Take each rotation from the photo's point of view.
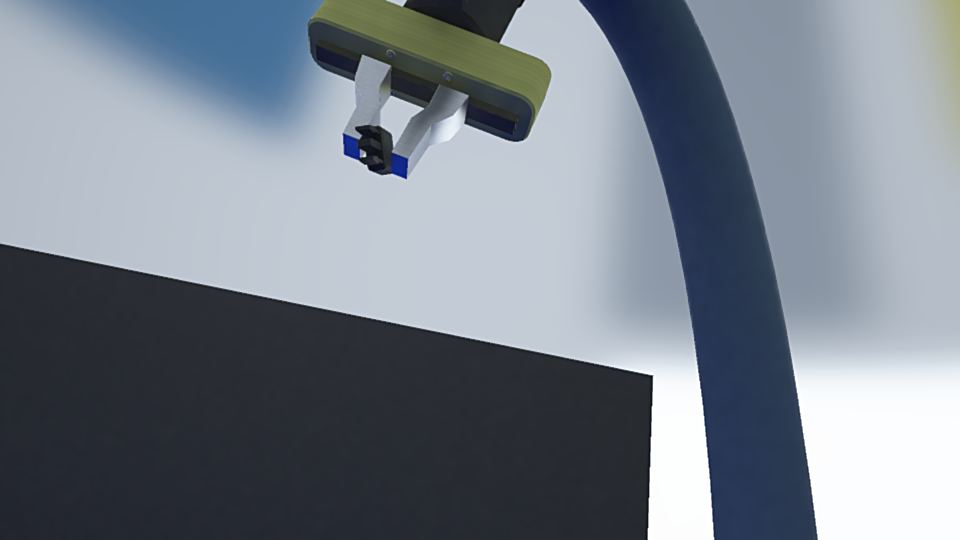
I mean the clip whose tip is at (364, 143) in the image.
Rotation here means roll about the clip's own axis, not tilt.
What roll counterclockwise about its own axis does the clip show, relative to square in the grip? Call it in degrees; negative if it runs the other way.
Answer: 28.4
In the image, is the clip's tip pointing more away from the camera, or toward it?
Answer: Toward
